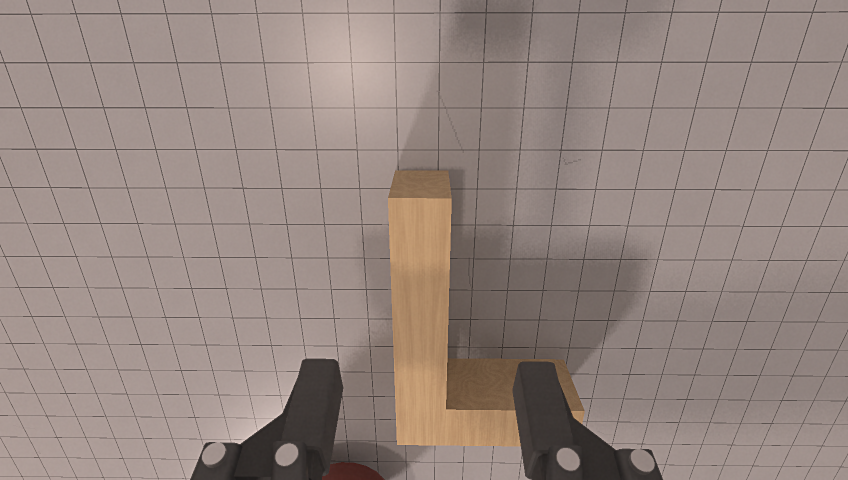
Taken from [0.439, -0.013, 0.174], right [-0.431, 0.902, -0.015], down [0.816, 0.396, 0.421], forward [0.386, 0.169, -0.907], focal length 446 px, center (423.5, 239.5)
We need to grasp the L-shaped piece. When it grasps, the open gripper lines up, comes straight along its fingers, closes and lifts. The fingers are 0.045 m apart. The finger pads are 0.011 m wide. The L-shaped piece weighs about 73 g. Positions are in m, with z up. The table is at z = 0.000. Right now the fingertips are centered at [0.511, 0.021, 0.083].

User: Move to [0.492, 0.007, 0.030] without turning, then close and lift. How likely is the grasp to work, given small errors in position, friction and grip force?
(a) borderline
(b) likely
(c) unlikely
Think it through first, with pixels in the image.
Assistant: Open fingertips: [351, 212] and [481, 214]
Their height above the table: 0.030 m
Way in: clear.
The fingers overlap it by 0.004 m from their tips.
Width at the pads: 0.021 m
Once gripped, the pads press on it head-on.
Weight: about 73 g
Center of mass: [452, 345]
The pads can hold that.
Answer: b
